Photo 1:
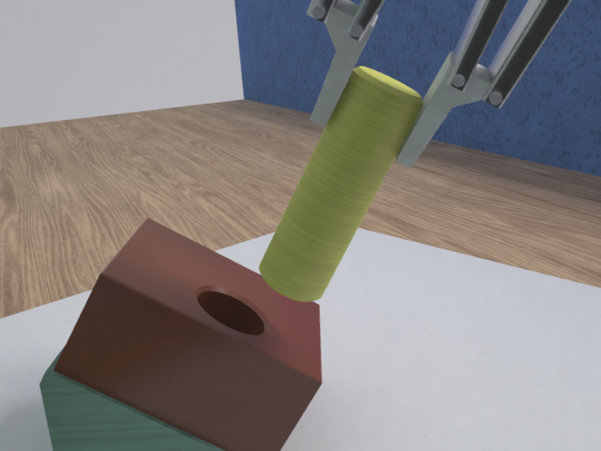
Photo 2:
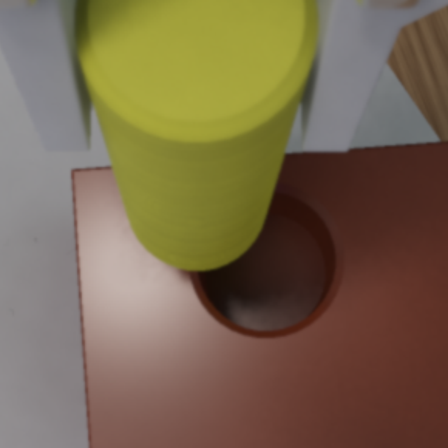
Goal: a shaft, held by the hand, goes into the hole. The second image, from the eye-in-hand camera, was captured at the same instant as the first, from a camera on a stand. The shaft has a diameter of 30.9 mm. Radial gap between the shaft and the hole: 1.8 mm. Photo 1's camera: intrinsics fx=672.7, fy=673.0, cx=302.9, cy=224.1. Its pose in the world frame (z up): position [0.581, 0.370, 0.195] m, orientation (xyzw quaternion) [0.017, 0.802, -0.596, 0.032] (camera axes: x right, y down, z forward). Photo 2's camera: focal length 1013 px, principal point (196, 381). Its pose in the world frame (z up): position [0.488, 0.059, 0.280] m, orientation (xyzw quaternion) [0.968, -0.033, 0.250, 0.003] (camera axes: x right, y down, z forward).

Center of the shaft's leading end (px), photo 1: (289, 283)
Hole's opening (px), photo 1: (233, 309)
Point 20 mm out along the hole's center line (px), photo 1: (253, 274)
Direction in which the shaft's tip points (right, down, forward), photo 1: [-0.41, 0.84, 0.35]
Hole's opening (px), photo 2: (266, 260)
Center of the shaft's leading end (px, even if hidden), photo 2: (196, 202)
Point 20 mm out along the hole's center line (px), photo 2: (266, 252)
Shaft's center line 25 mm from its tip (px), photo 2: (196, 171)
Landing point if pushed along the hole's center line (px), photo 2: (203, 219)
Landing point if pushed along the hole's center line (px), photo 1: (260, 334)
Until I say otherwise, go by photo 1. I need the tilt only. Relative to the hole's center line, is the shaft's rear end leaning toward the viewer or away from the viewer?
Toward
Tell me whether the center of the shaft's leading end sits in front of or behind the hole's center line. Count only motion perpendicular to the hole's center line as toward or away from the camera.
In front
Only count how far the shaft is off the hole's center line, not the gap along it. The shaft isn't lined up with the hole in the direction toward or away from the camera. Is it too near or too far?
Too near
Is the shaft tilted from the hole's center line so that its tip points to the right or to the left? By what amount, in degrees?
3° right
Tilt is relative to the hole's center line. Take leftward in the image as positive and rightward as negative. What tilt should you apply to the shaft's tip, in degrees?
3°
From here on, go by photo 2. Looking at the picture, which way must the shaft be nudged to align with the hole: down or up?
Down
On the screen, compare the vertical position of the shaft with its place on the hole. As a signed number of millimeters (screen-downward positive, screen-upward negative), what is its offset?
-10.2 mm
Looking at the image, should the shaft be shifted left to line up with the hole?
No
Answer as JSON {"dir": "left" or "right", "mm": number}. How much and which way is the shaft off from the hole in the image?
{"dir": "left", "mm": 15.5}
